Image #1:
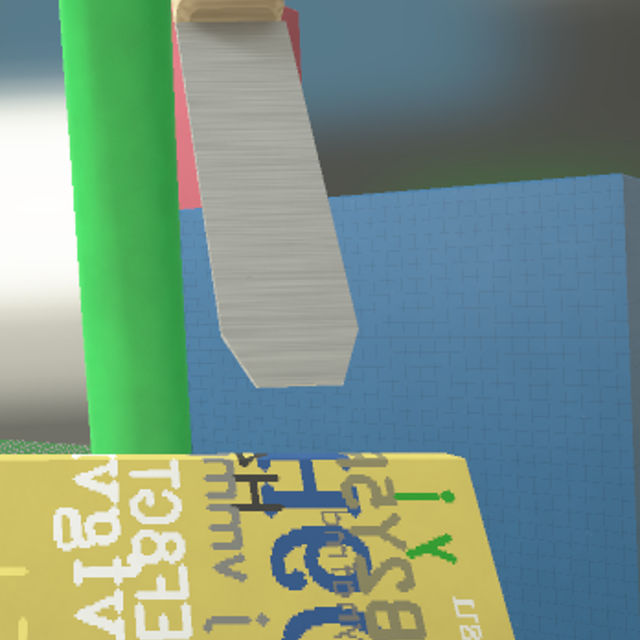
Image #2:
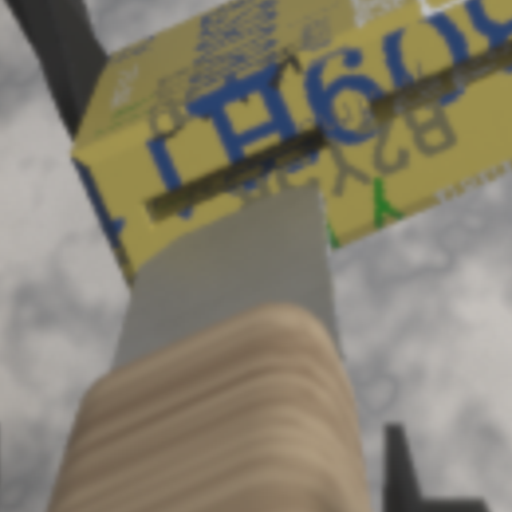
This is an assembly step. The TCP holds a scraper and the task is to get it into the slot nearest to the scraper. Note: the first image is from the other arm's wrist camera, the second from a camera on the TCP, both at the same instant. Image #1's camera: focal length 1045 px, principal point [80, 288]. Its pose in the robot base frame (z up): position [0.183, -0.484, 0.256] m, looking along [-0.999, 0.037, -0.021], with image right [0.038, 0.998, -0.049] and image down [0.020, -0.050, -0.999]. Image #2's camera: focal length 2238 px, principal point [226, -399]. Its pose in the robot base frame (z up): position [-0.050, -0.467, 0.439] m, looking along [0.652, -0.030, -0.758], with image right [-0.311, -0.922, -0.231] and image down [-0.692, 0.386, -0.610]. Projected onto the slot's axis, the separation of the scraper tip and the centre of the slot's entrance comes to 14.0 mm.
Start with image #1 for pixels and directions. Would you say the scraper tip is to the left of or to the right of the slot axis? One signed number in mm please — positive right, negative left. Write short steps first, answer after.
Leading end at [299, 385], slot at [315, 481]
Gap along the axis ≈ 14.0 mm
Pushed straight in, it lands at [316, 483]
Its miss has a component of 1.3 px right
Scale that way ≈ 8.46 px/mm
Offset = 1.3 / 8.46 = 0.2 mm
Final answer: 0.2
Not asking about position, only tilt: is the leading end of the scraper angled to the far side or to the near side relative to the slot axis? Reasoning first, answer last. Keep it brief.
Leading end at [299, 385]
50 mm back along its center line: [246, 104]
If it were straight, that would be at [253, 119]
The difference has a component of 16.3 px to the near side
At about 4.68 px/mm, that's 16.3 / 4.68 = 3.5 mm
Its rear end leans asin(3.5 / 50) = 4° that way, so its leading end points to the far side
Final answer: Far side
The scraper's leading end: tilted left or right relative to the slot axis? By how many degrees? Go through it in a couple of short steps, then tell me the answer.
Leading end at [299, 385]
50 mm back along its center line: [246, 104]
If it were straight, that would be at [253, 119]
The difference has a component of 5.2 px left
At about 6.48 px/mm, that's 5.2 / 6.48 = 0.8 mm
Its rear end leans asin(0.8 / 50) = 1° that way, so its leading end points right
Final answer: Right, 1°
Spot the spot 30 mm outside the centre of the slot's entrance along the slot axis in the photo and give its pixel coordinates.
[281, 286]
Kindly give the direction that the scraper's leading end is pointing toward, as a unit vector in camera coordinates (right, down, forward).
[0.05, 0.82, -0.57]
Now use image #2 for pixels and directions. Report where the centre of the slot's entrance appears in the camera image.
[235, 175]
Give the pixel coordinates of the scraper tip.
[232, 215]
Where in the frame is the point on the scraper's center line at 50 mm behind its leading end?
[221, 341]
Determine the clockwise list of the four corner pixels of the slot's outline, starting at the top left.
[143, 203], [318, 125], [328, 148], [152, 225]
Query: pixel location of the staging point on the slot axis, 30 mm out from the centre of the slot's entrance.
[229, 256]
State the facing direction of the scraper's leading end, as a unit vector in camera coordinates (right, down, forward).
[0.02, 0.09, 1.00]
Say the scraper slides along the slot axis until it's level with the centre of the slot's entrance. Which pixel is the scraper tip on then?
[235, 180]
